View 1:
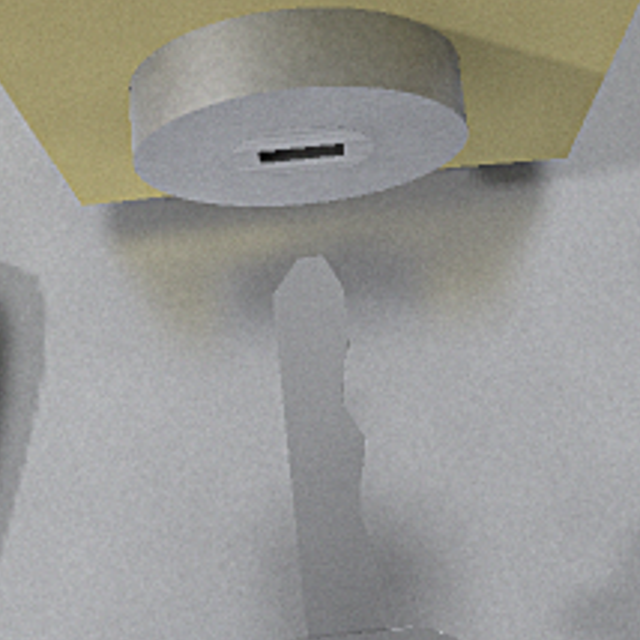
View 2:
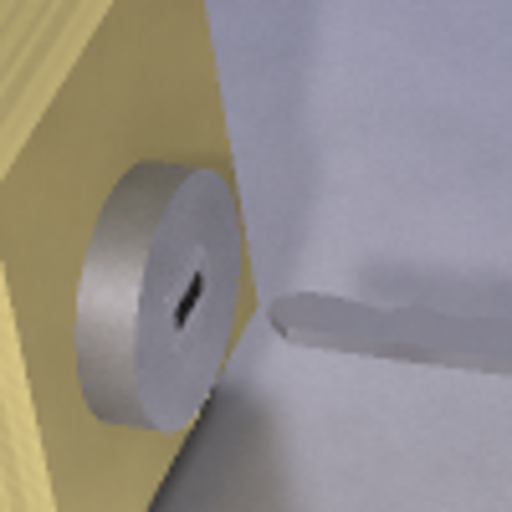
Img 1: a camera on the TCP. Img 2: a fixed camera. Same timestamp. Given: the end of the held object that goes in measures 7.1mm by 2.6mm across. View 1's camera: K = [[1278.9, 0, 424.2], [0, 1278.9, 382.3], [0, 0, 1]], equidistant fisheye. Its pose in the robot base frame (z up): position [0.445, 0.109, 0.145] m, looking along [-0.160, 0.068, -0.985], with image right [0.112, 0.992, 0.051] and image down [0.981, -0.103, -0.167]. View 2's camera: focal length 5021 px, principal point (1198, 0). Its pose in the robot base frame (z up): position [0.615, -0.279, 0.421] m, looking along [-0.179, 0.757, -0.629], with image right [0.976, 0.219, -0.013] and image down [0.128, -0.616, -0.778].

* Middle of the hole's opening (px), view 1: (301, 153)
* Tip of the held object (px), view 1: (311, 261)
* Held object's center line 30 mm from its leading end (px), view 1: (347, 604)
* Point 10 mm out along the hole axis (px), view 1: (311, 259)
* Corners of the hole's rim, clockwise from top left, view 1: (257, 151), (343, 142), (343, 154), (260, 163)
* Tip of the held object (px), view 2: (273, 311)
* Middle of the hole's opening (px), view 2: (188, 300)
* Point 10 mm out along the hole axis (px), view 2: (271, 312)
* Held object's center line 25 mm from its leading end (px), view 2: (482, 341)
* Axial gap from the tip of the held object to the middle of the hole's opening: 10.2 mm
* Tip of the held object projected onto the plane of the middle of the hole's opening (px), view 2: (188, 298)
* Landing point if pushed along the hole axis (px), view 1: (300, 152)
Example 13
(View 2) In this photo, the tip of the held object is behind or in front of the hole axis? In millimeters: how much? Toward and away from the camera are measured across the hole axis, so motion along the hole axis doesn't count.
In front, 0.2 mm
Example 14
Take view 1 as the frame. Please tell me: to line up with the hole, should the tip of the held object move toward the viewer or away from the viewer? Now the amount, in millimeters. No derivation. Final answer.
Away, 0.2 mm
